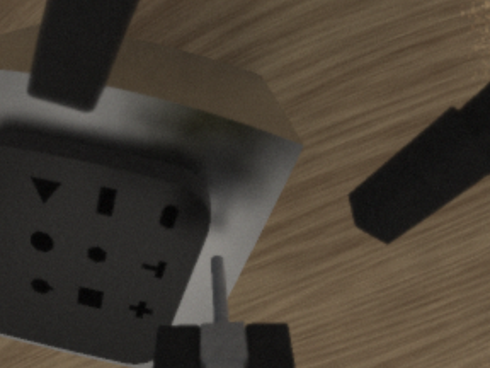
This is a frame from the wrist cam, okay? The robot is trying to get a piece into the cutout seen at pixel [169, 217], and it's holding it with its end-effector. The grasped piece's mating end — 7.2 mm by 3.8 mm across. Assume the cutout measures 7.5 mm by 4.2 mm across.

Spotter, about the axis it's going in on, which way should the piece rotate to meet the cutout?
Clockwise
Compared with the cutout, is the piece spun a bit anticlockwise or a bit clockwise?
anticlockwise
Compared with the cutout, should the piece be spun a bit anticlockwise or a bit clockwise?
clockwise
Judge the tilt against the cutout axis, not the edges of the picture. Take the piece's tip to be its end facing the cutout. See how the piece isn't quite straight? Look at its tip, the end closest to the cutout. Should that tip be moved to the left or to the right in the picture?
Right
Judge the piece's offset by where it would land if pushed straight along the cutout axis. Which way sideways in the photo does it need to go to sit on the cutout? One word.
left
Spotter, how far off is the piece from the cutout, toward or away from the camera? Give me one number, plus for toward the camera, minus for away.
-15.5 mm
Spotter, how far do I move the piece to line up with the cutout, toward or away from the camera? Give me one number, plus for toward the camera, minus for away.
+15.5 mm
